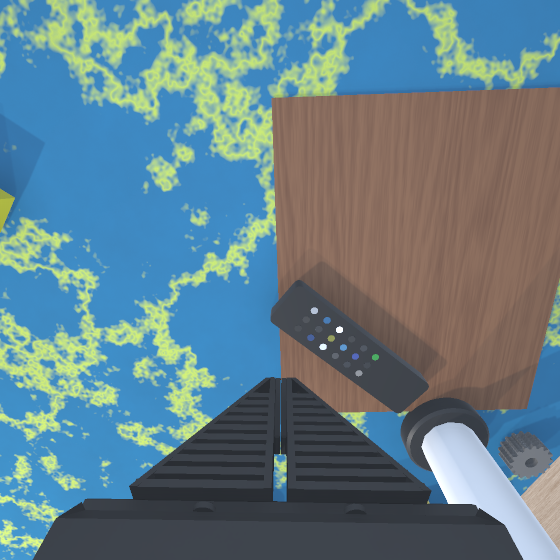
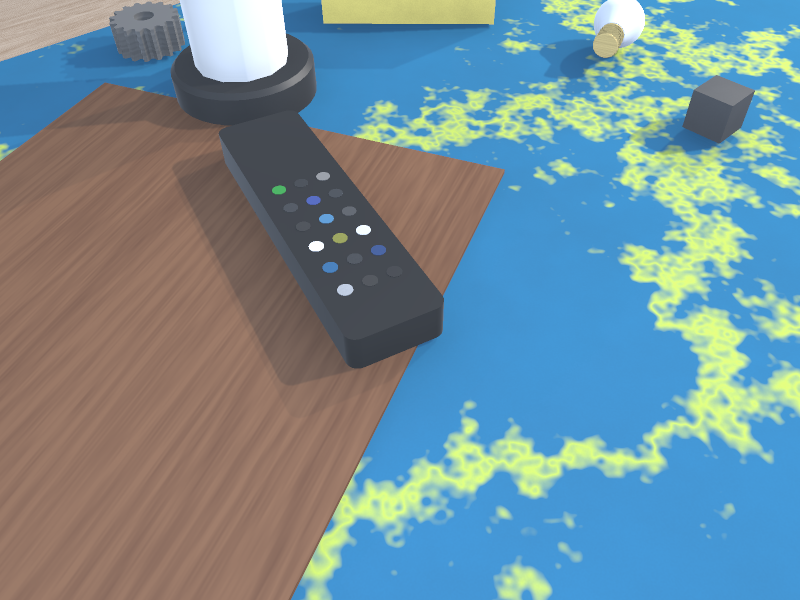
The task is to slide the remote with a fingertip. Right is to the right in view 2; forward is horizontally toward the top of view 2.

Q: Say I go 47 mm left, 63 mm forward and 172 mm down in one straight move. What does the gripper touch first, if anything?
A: Nothing
